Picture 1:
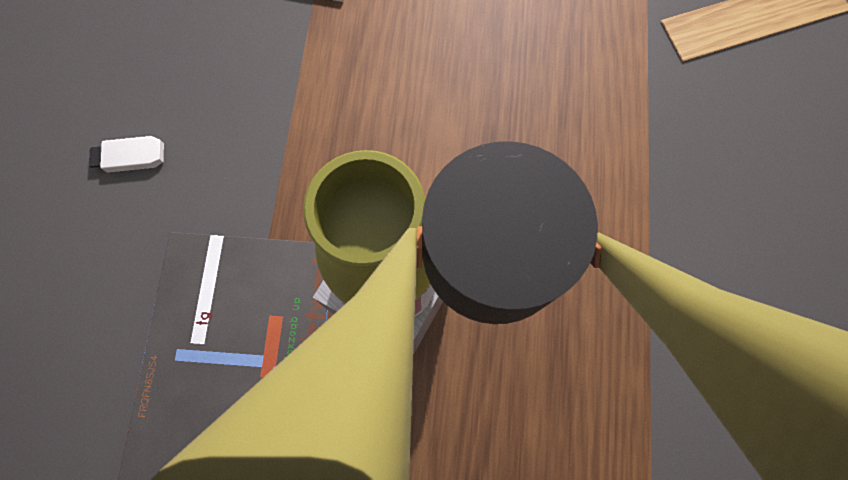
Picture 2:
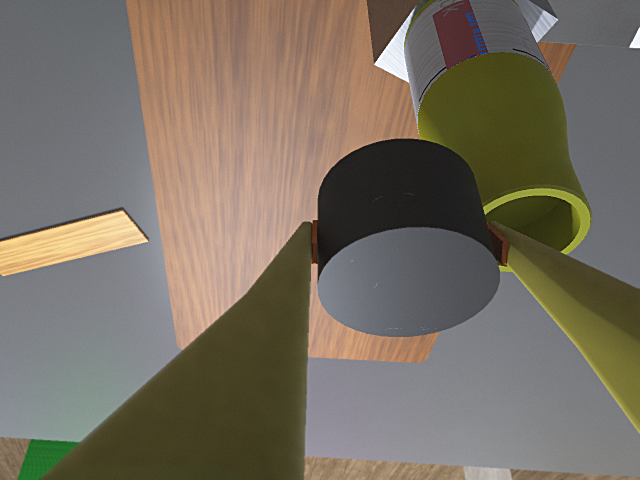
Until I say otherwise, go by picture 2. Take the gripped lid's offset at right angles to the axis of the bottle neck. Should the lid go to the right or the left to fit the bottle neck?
It should go to the right.
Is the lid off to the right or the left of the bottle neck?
It's off to the left.
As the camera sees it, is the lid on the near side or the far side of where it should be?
the near side
